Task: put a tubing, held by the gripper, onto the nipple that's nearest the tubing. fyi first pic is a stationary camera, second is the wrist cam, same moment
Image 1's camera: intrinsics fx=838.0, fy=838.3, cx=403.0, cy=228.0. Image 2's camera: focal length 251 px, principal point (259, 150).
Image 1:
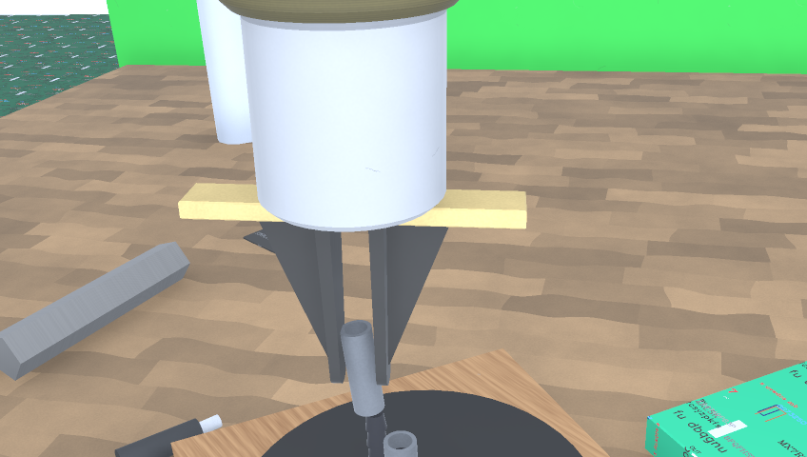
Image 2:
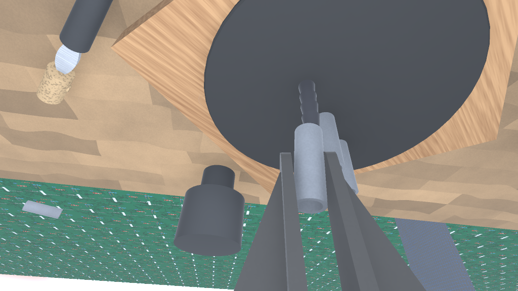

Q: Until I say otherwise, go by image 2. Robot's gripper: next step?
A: Swing the tubing's back end 4° right, pivoting on its leading end. Shift the tubing 1.7 mm right. Then guide it straight on.
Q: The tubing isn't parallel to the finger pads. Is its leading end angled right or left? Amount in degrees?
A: right, 6°
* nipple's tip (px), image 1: (374, 412)
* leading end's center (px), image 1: (369, 407)
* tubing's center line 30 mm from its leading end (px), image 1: (356, 332)
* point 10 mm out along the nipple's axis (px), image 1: (372, 388)
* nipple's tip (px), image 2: (312, 128)
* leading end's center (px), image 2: (308, 132)
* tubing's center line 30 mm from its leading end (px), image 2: (310, 201)
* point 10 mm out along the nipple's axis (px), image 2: (314, 147)
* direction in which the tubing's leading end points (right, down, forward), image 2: [0.10, -0.78, 0.62]
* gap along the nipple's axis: 2.0 mm
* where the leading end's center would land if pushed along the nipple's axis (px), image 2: (307, 128)
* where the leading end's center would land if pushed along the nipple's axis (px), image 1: (369, 412)
